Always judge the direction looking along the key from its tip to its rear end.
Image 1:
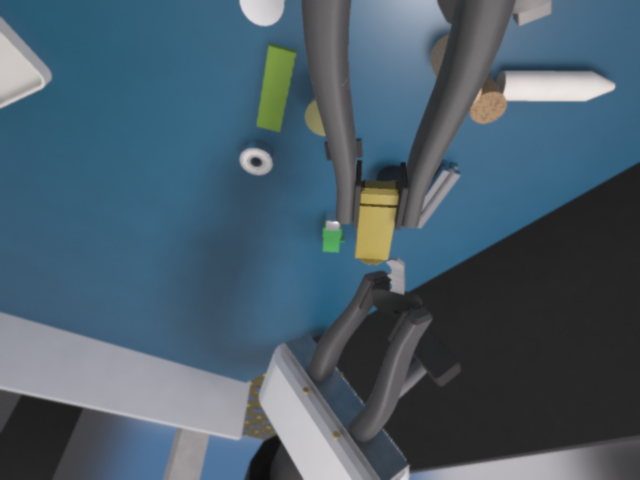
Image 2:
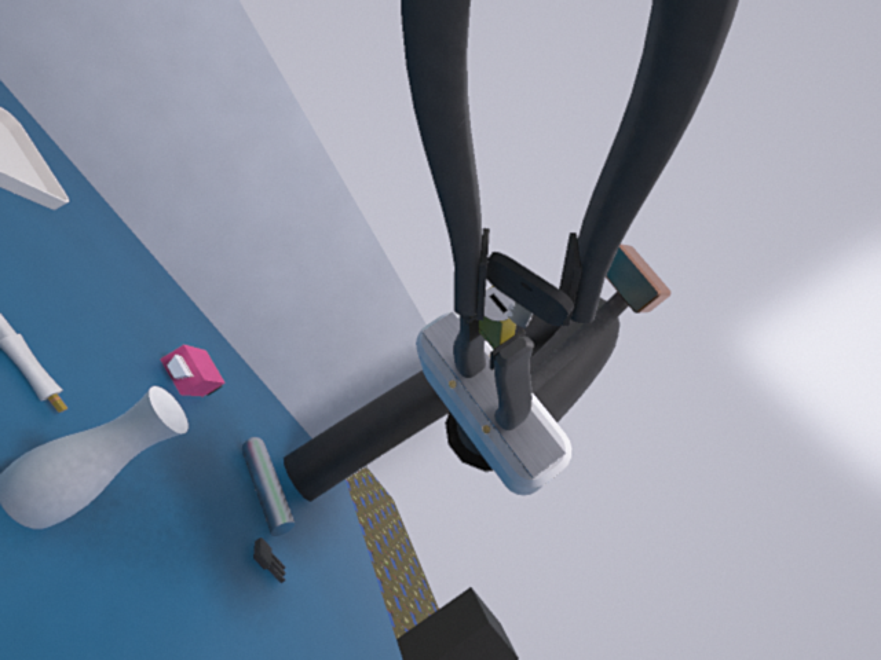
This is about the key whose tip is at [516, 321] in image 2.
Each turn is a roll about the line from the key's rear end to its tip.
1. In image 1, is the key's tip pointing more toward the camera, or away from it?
toward
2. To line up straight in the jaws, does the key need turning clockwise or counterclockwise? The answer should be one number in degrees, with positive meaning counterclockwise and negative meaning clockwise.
-31
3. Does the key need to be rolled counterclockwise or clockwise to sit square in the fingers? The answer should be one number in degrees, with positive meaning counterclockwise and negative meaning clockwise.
-31
